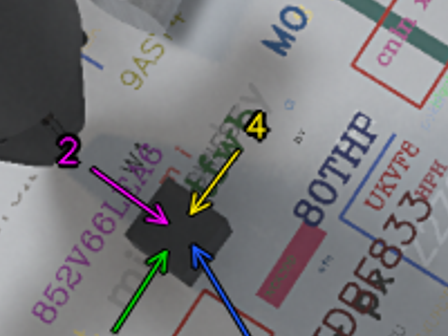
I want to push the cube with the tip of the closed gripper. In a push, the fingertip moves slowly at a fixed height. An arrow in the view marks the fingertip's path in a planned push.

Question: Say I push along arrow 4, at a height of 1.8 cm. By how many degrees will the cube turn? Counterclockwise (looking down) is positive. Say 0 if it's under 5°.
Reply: 0

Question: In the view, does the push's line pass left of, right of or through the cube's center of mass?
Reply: Through it

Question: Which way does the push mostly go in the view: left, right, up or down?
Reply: down

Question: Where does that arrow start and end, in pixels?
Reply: From [238, 151] to [191, 212]
